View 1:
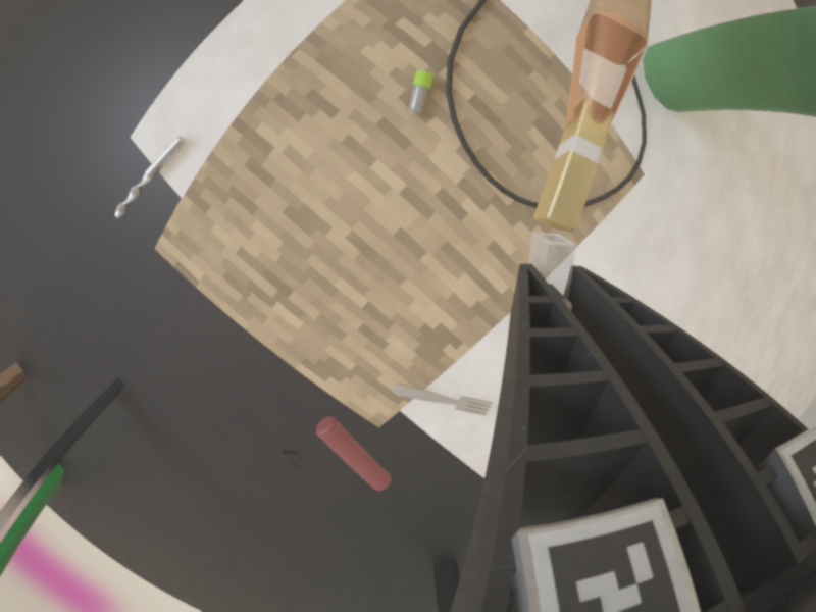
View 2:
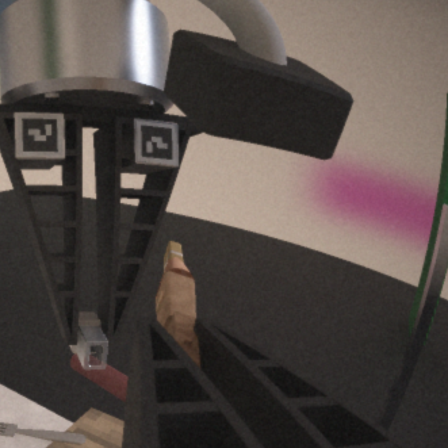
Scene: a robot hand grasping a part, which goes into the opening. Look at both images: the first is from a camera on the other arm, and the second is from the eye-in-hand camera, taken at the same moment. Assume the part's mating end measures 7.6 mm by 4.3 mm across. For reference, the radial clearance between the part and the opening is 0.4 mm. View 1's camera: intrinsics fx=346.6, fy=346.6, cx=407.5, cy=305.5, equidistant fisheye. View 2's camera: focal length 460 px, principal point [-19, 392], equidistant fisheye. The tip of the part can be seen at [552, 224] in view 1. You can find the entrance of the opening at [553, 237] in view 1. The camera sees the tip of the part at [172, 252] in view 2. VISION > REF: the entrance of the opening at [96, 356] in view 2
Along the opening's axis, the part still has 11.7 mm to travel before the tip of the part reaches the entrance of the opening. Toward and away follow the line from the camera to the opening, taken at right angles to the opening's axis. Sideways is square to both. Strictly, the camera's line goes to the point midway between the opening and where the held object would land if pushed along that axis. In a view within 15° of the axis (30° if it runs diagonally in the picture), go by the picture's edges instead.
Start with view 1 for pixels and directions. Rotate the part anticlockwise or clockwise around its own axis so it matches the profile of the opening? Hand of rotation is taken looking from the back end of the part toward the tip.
anticlockwise
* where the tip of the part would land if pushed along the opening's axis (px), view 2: [159, 244]
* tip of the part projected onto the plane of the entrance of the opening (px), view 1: [541, 305]
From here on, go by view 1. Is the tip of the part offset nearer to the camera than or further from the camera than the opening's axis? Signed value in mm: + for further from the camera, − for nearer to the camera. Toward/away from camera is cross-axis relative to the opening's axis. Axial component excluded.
-48.5
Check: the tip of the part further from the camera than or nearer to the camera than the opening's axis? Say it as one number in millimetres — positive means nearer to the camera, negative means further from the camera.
48.5
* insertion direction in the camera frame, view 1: [0.00, 0.91, 0.42]
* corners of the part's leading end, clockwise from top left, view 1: [531, 218], [545, 218], [575, 232], [558, 230]
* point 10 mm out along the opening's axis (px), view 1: [557, 201]
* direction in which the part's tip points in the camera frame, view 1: [-0.34, 0.90, 0.26]
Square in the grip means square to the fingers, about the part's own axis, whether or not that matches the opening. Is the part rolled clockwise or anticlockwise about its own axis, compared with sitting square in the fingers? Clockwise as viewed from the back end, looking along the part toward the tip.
clockwise
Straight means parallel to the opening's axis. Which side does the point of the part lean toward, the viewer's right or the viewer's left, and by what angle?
The viewer's left, 15°
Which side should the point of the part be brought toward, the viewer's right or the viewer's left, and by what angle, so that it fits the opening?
The viewer's right, 15°
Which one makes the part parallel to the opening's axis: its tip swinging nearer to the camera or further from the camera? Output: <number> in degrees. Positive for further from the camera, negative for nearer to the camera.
16
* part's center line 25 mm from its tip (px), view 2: [174, 282]
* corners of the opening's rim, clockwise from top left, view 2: [90, 346], [103, 345], [101, 365], [88, 365]
